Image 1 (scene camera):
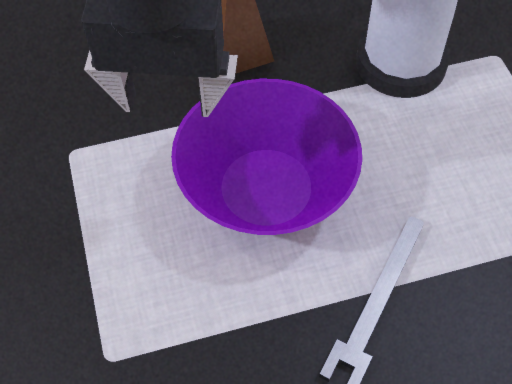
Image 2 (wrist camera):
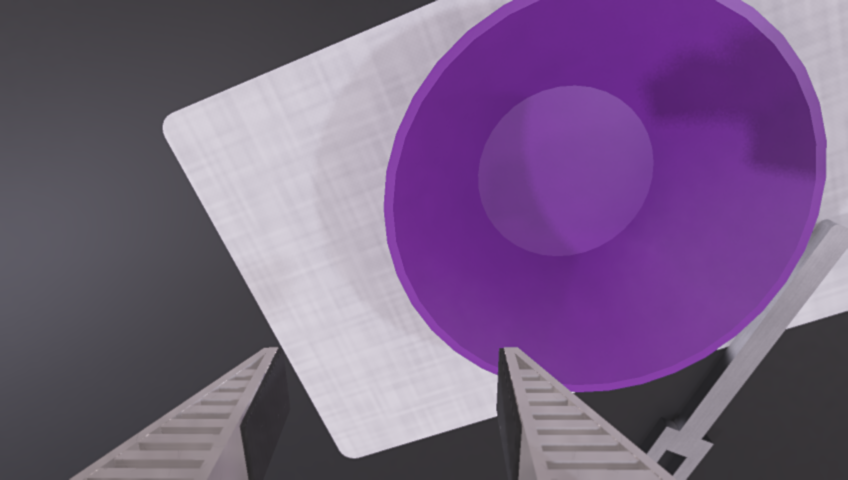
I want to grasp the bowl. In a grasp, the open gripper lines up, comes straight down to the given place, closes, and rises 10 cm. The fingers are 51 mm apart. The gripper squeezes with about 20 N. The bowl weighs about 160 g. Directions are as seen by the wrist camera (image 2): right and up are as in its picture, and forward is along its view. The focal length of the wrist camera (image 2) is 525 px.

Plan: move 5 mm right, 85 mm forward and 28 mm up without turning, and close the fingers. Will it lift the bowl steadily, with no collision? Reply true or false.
false

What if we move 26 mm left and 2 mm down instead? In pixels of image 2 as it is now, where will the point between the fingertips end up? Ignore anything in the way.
(282, 388)

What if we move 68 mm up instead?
(391, 99)

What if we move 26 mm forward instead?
(397, 355)

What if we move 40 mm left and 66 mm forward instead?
(295, 331)

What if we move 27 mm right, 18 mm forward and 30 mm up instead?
(495, 252)

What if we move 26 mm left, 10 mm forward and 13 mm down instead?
(294, 418)
